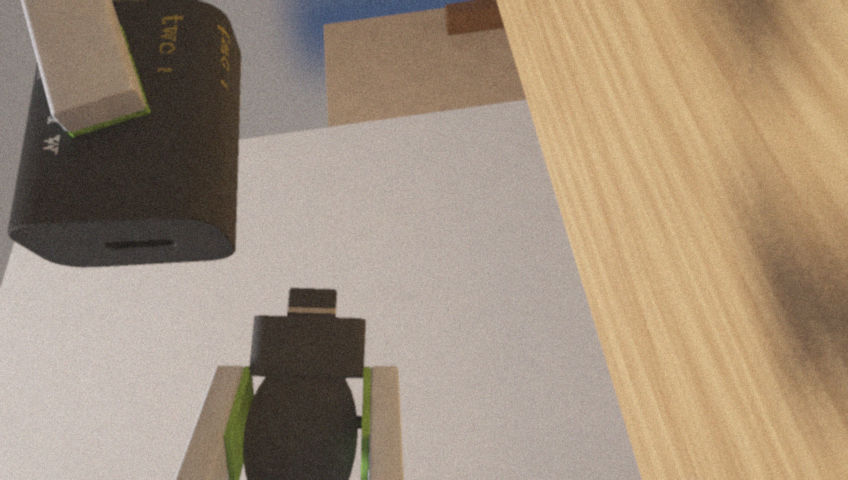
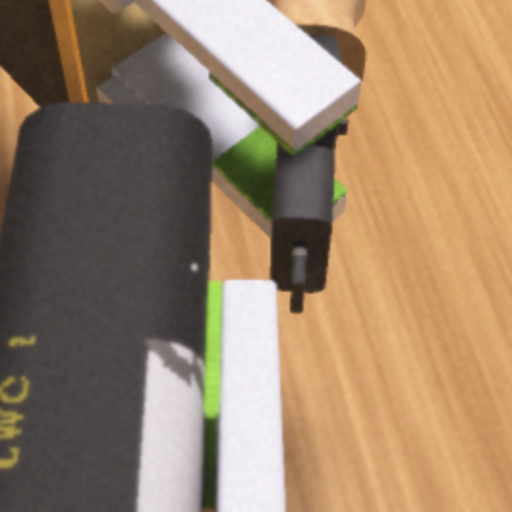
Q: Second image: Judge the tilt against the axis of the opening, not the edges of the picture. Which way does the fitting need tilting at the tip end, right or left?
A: Right
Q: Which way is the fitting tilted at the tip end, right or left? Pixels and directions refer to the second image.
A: Left
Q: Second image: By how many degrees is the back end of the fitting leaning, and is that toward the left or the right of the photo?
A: 4°, toward the right.
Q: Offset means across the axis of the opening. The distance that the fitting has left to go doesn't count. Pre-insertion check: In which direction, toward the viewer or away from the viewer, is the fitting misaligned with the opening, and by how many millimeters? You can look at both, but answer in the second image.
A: Away from the viewer, 26 mm
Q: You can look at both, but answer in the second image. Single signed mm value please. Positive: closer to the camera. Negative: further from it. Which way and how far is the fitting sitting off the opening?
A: -26
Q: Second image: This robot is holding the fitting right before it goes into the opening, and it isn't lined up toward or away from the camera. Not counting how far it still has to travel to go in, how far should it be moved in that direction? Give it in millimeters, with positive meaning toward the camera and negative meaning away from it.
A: +26 mm
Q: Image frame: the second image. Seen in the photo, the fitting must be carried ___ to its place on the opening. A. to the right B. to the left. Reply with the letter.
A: B
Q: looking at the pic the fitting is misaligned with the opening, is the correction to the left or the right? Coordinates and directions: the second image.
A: to the left
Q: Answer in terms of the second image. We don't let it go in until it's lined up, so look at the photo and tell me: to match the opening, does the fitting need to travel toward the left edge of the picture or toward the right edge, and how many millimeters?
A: Toward the left edge, 22 mm
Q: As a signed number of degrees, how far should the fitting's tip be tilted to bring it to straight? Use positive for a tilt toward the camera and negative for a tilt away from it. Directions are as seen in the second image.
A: +5°
